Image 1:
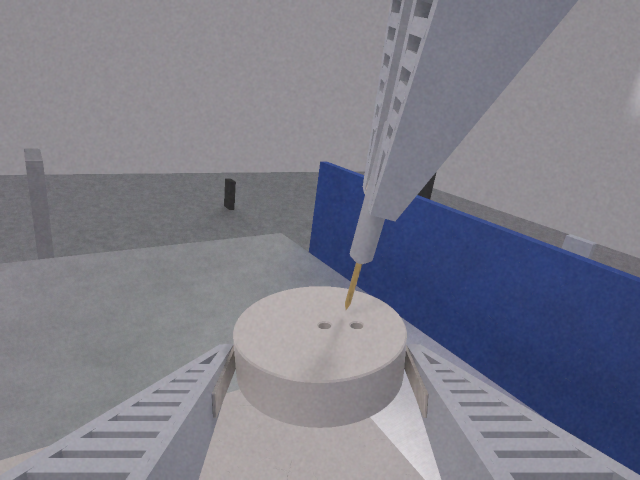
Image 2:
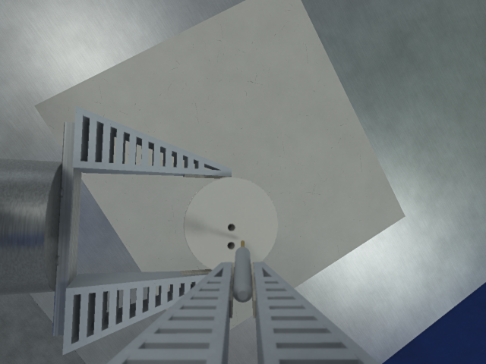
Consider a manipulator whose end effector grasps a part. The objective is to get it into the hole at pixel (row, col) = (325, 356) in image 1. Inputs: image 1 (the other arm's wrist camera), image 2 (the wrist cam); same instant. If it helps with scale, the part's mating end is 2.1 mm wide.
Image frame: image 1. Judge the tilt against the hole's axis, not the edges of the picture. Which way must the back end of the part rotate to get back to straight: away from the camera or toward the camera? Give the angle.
Away from the camera, 10°

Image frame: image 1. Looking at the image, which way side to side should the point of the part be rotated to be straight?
Right

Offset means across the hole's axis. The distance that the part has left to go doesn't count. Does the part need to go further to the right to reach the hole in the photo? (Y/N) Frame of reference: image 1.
Y

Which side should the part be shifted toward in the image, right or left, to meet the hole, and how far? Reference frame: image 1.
Right, 3.9 mm

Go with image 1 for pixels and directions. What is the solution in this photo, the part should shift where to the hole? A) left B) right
B

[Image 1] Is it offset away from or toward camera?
Away
